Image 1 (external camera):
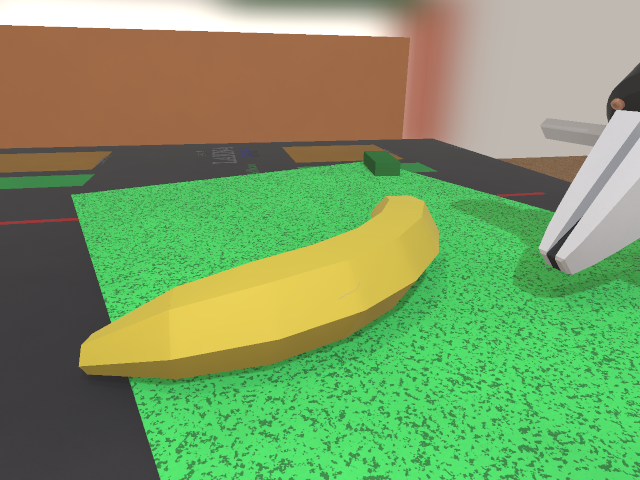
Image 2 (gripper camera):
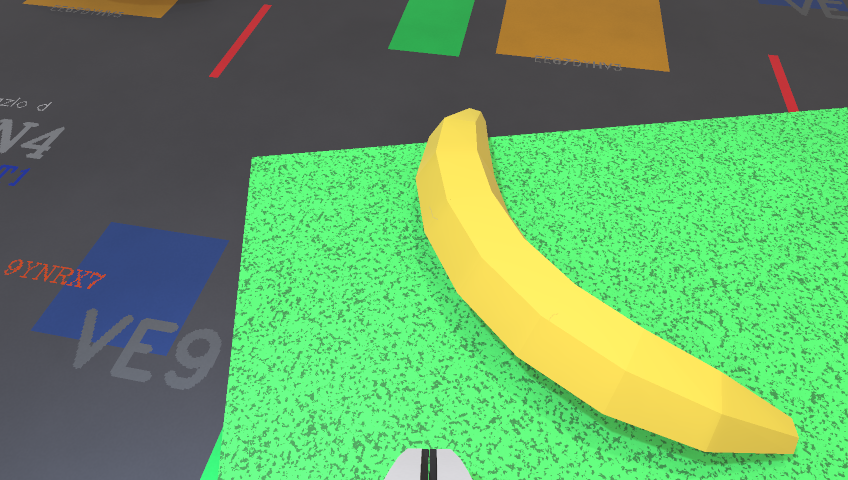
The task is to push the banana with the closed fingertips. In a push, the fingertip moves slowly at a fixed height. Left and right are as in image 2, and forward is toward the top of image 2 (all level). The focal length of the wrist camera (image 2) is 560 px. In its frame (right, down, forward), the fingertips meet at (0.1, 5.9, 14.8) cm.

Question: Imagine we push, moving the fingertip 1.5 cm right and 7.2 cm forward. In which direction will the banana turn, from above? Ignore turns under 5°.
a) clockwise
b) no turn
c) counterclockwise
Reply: a
